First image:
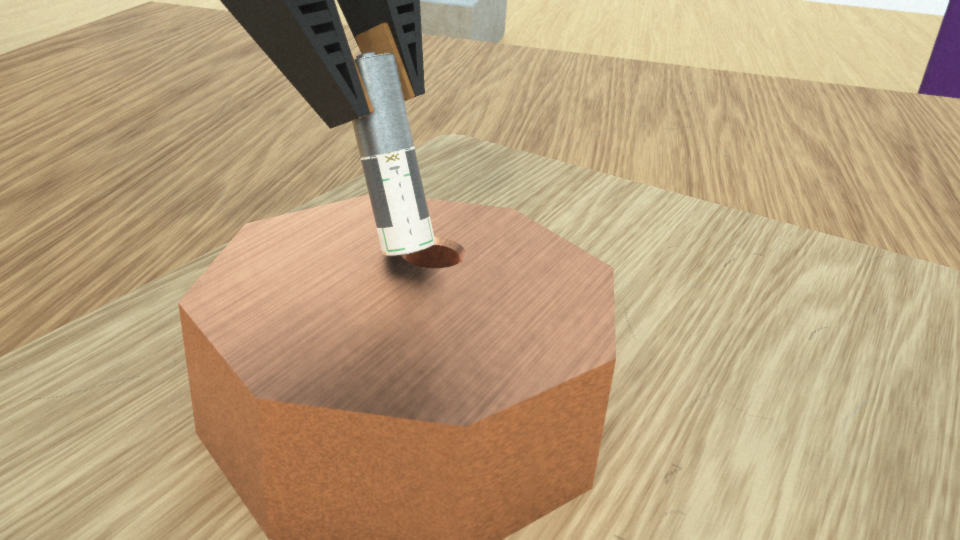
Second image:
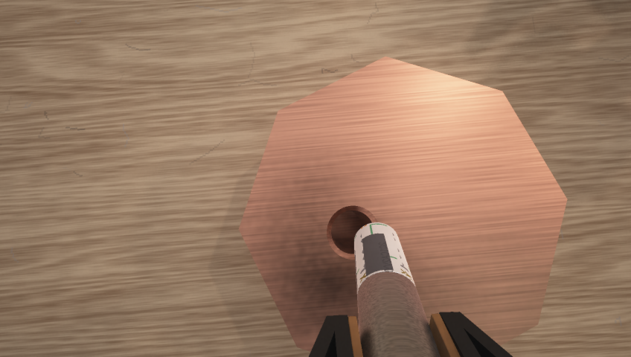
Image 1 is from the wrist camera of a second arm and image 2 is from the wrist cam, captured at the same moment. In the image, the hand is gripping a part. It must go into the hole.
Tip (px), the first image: (409, 249)
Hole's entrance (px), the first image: (433, 252)
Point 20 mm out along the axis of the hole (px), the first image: (436, 184)
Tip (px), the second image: (376, 241)
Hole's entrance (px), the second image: (353, 232)
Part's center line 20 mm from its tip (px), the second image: (383, 280)
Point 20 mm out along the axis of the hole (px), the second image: (363, 239)
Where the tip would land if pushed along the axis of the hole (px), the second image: (374, 240)
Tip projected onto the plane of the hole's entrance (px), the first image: (409, 258)
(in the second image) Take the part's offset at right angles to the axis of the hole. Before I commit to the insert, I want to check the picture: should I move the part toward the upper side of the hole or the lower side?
Move it toward the upper side in the picture.
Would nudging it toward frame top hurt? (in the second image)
No
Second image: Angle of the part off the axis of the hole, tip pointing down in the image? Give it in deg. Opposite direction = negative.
-23
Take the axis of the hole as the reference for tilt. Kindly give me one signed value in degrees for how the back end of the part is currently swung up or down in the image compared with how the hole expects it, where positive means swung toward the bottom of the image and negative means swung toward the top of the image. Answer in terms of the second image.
+23°
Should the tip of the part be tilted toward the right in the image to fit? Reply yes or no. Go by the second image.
no
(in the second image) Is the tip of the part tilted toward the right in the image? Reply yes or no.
yes
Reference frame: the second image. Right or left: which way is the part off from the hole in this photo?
It's off to the right.
